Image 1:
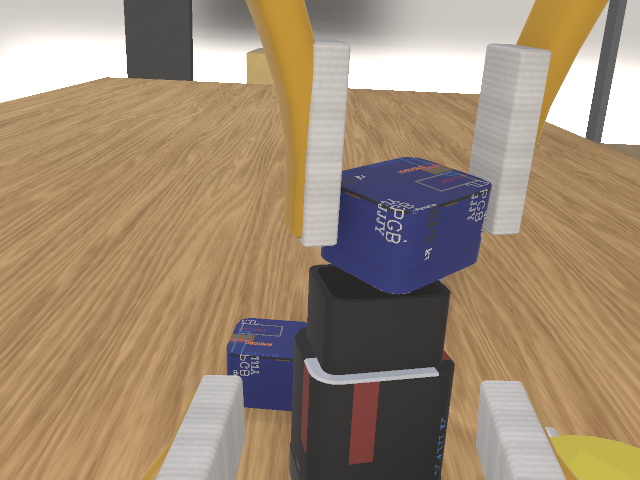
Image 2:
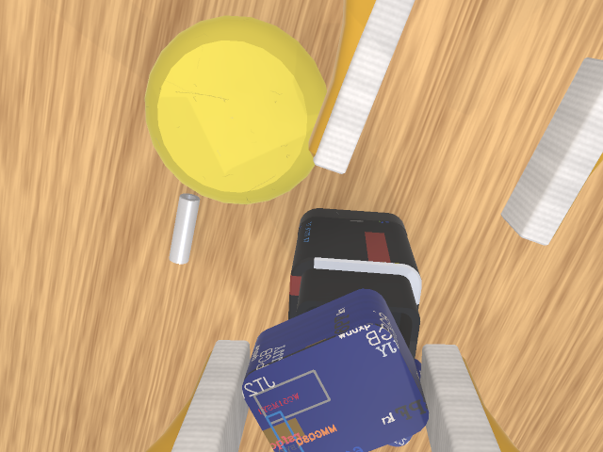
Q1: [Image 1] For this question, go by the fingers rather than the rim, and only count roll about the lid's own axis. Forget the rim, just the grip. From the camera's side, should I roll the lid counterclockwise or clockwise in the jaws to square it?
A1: clockwise

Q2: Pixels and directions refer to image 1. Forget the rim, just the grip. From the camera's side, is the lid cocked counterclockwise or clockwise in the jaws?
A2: counterclockwise

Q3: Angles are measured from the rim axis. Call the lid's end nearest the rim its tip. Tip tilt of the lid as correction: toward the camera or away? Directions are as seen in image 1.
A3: As correction, the tip should be tilted 5° toward the camera.

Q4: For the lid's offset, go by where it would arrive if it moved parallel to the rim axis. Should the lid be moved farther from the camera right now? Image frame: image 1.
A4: No

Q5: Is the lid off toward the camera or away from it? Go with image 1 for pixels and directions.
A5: away

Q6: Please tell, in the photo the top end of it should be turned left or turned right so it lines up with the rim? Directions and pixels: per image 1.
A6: left

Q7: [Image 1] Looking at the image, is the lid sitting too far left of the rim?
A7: No

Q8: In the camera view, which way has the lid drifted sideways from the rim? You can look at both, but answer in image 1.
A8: To the right

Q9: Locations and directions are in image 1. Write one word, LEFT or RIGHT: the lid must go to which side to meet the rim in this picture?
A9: LEFT

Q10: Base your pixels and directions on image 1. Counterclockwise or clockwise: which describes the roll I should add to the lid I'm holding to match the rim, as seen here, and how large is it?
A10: Clockwise, 30°.

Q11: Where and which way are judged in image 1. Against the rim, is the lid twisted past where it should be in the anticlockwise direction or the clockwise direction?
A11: anticlockwise
